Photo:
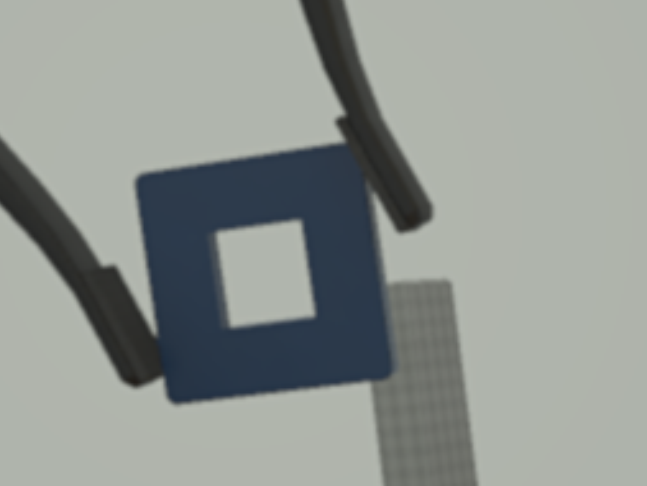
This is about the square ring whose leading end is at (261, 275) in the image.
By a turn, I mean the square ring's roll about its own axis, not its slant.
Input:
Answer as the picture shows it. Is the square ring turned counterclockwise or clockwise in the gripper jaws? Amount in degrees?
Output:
clockwise, 22°
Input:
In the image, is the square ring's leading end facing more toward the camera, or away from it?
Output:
toward
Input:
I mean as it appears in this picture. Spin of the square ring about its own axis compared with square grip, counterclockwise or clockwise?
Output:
clockwise
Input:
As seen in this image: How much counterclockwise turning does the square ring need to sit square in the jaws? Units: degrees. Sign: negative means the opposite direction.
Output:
22
